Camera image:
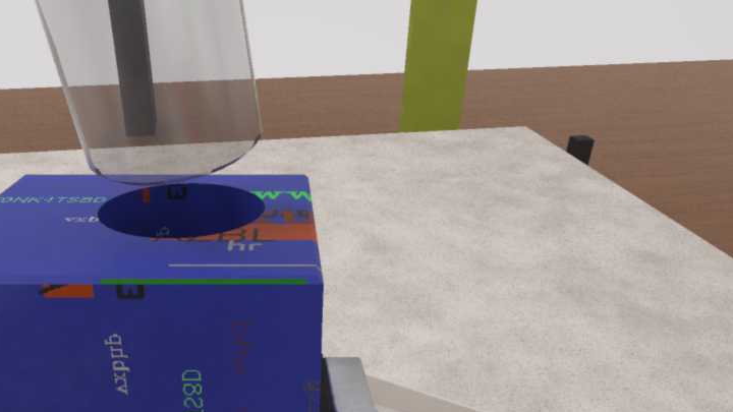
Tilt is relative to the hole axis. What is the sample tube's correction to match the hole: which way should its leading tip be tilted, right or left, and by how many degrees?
Left, 9 degrees
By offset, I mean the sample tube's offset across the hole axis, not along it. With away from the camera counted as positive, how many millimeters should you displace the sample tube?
3.7 mm
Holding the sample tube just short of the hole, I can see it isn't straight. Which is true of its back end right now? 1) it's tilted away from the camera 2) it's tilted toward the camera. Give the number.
2
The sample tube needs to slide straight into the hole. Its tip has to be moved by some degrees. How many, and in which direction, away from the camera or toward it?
8 degrees, toward the camera.
